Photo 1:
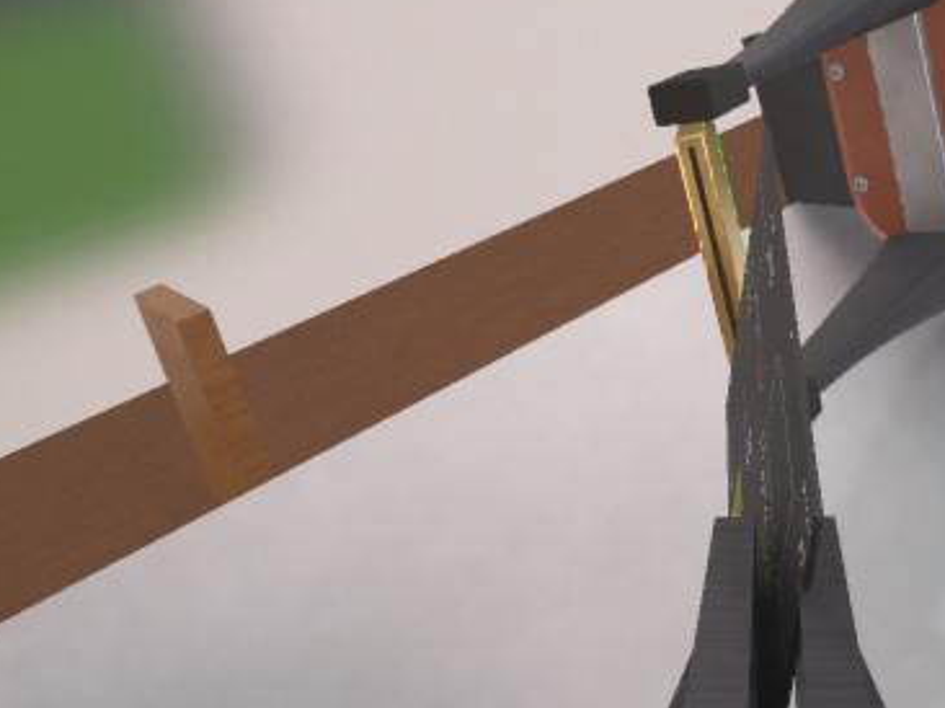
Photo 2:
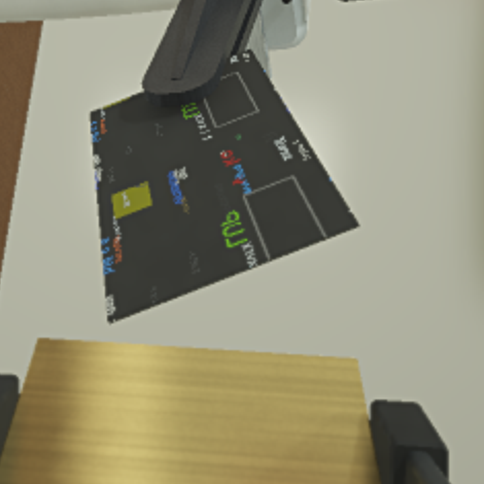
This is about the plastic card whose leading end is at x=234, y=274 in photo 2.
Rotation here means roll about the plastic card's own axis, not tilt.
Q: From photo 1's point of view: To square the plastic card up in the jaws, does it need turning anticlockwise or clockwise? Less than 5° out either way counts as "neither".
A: Anticlockwise
